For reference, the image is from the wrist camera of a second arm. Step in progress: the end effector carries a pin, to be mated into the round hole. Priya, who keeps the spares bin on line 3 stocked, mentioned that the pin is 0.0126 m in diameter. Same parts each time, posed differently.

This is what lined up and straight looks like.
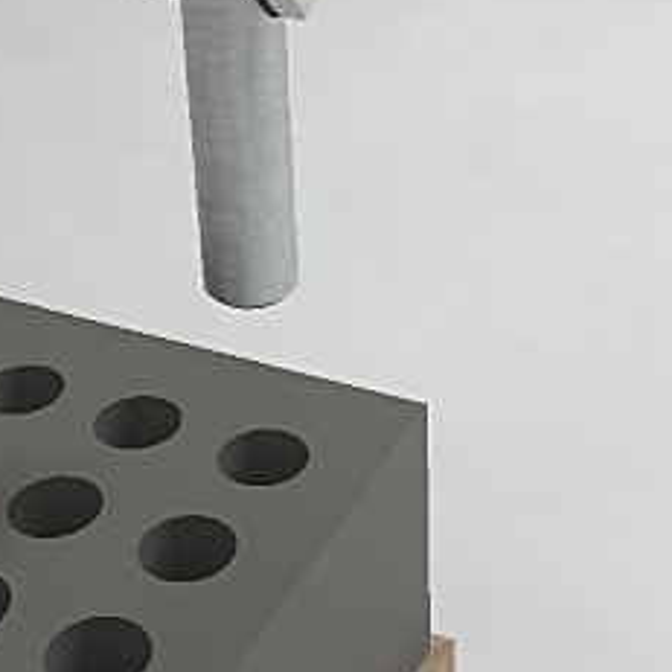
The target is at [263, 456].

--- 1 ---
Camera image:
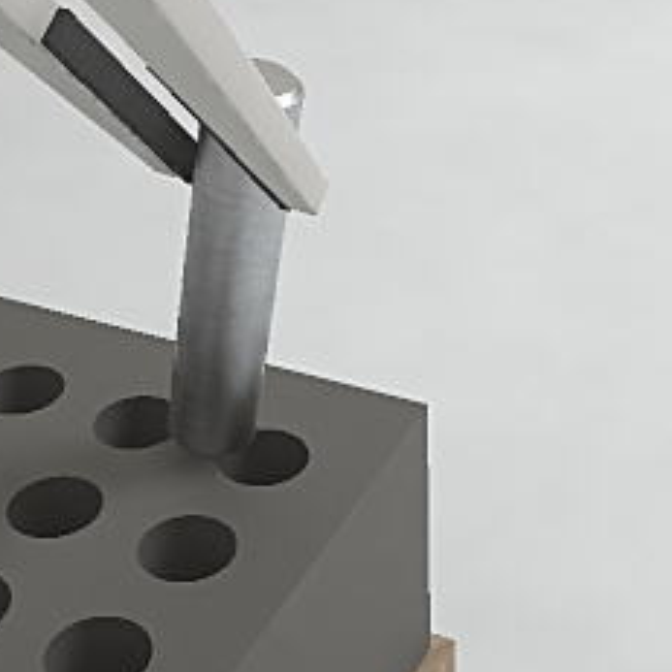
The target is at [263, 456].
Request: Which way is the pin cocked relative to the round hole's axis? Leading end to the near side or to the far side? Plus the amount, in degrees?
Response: far side, 4.4°
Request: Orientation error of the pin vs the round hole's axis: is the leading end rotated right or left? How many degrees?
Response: left, 9.3°
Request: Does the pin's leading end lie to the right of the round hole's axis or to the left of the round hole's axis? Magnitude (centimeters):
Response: left, 0.70 cm
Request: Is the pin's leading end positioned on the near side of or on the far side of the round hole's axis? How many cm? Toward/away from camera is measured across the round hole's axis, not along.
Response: far side, 0.48 cm
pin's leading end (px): [210, 431]
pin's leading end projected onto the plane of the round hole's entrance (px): [211, 440]

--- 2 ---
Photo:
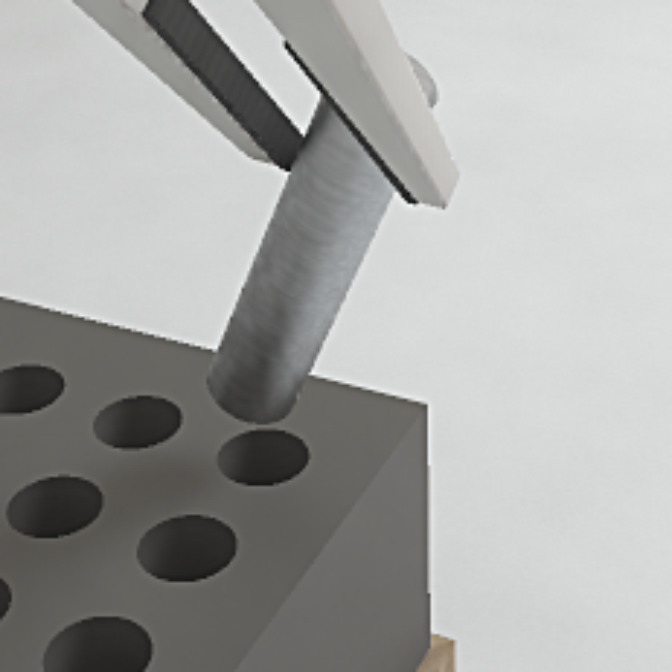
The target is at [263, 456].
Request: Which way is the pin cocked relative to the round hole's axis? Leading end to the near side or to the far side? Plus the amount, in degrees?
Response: far side, 14.8°
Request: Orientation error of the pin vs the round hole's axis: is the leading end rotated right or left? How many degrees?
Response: left, 19.1°
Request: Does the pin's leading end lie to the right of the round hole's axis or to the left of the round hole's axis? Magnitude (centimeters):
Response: left, 0.12 cm
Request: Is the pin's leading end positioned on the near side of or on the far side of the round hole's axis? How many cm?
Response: near side, 0.10 cm
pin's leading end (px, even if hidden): [249, 392]
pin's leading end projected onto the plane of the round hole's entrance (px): [254, 462]

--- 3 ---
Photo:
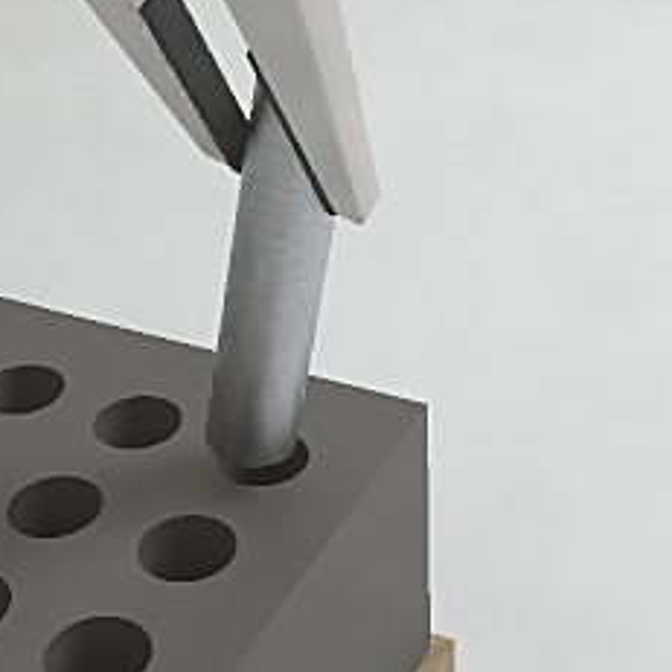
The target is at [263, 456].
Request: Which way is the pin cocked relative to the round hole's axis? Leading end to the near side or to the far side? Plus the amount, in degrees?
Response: far side, 2.1°
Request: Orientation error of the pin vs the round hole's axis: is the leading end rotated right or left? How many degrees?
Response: left, 10.6°
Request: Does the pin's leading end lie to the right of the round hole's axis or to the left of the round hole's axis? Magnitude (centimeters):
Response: left, 0.18 cm
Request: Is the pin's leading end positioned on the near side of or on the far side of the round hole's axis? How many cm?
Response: near side, 0.22 cm
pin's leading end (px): [249, 442]
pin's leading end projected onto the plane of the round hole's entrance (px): [251, 467]

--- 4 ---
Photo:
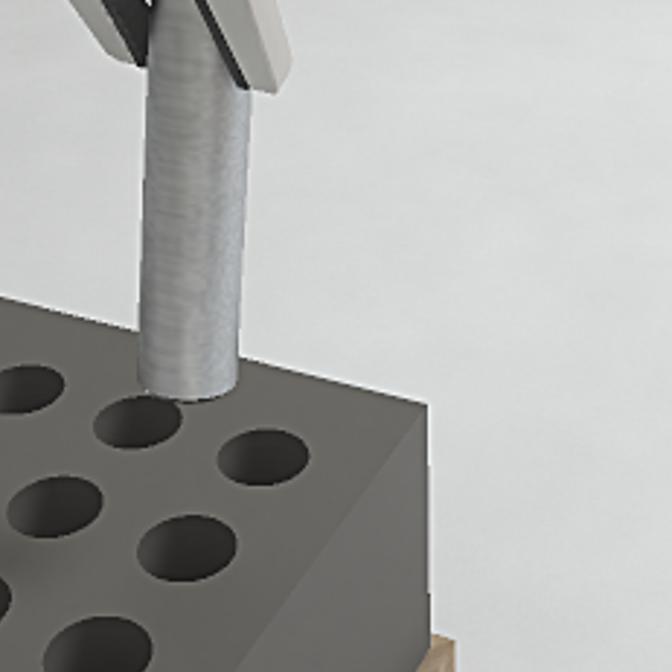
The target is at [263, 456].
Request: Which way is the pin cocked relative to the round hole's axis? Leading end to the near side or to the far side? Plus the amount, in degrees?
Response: near side, 9.1°
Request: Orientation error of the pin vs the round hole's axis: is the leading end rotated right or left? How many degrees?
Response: left, 6.9°
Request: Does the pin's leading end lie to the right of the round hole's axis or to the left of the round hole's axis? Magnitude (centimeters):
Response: left, 0.94 cm
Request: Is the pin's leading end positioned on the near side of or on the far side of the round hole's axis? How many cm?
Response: near side, 1.24 cm
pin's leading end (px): [186, 385]
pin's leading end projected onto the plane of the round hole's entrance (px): [198, 521]

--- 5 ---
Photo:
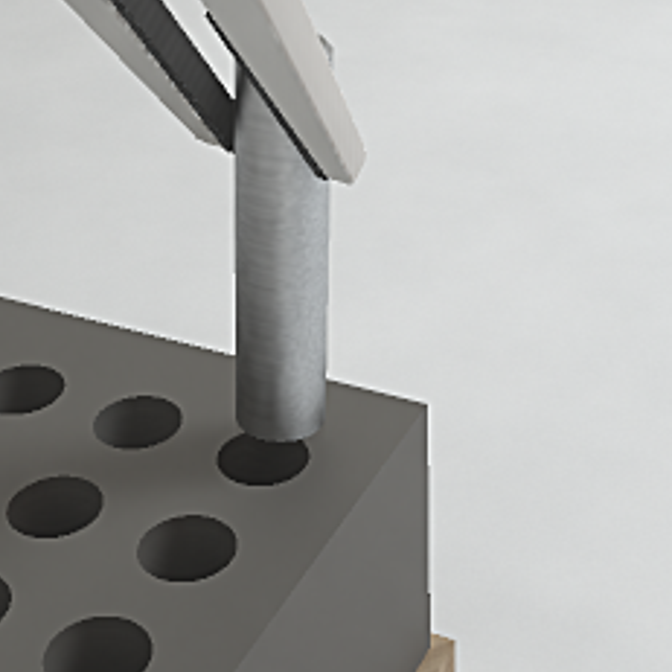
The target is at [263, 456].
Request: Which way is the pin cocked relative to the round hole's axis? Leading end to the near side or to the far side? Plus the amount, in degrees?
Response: near side, 1.9°
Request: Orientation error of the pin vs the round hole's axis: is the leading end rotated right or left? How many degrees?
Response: left, 3.4°
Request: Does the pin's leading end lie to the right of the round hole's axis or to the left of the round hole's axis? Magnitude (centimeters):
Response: right, 0.28 cm
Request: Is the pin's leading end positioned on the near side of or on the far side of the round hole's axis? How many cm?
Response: far side, 0.28 cm
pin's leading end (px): [280, 422]
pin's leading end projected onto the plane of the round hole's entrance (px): [281, 443]

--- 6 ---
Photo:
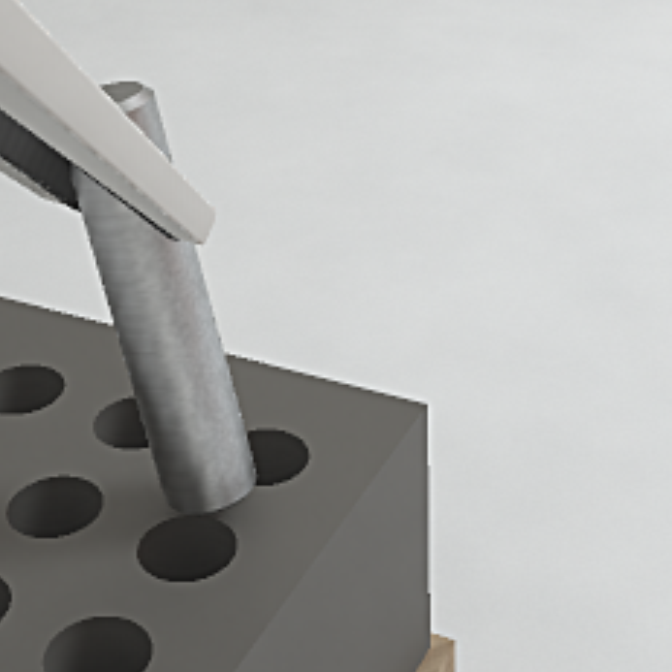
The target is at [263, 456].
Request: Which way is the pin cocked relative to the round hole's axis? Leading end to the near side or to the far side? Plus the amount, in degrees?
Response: near side, 7.7°
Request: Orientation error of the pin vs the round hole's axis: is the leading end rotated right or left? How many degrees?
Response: right, 9.7°
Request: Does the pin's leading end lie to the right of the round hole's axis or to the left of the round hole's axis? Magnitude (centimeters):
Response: left, 0.72 cm
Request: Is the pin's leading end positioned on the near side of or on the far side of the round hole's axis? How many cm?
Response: near side, 0.92 cm
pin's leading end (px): [213, 492]
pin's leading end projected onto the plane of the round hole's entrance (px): [213, 503]
